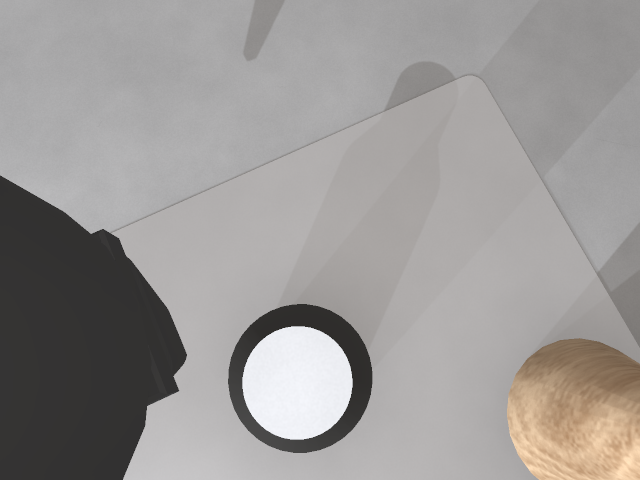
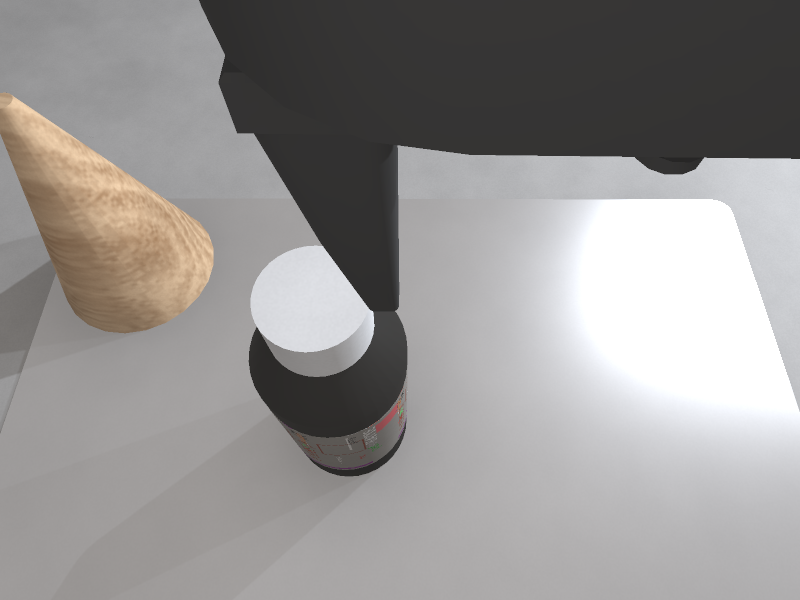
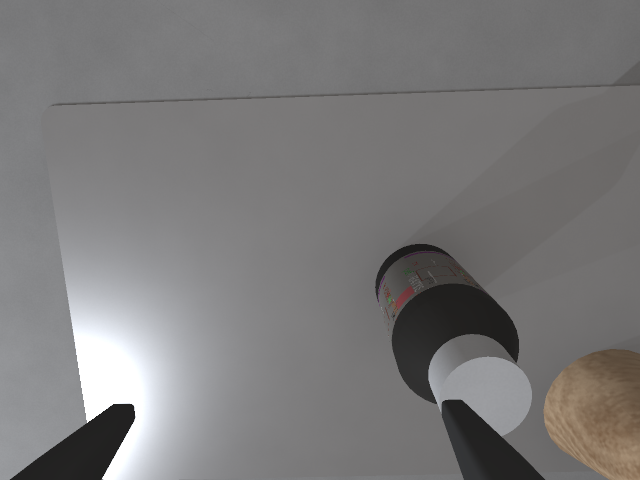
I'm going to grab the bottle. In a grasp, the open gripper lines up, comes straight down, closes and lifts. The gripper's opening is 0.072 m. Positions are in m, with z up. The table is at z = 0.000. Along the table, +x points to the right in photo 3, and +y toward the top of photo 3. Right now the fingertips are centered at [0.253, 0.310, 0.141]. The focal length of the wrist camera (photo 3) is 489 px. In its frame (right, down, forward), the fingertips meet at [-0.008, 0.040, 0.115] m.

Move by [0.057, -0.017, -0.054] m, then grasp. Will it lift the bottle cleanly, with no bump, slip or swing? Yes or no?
Yes

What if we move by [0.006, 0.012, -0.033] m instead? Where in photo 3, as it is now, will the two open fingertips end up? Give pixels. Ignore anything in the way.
[194, 311] and [437, 307]

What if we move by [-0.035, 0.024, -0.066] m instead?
[103, 244] and [304, 241]
